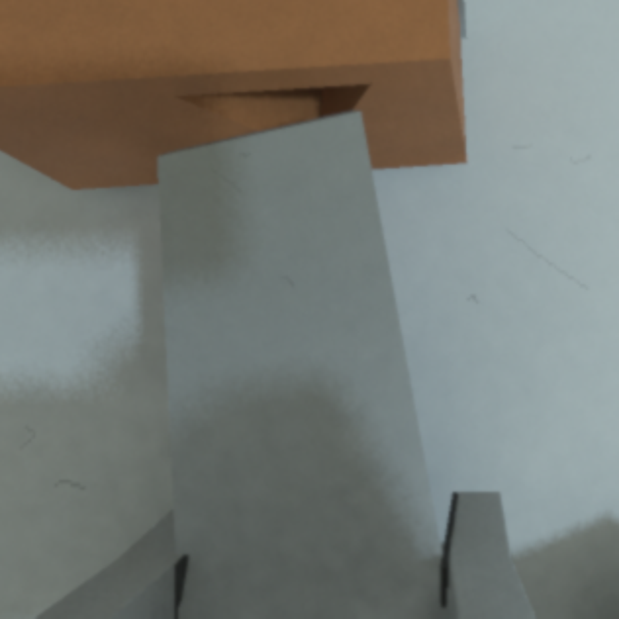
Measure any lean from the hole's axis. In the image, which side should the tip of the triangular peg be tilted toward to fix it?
Right
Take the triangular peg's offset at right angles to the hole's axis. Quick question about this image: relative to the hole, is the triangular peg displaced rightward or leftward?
It's displaced leftward.
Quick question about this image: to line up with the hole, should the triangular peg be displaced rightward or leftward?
It should be displaced rightward.
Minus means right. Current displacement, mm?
2 mm
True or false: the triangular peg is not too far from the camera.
True
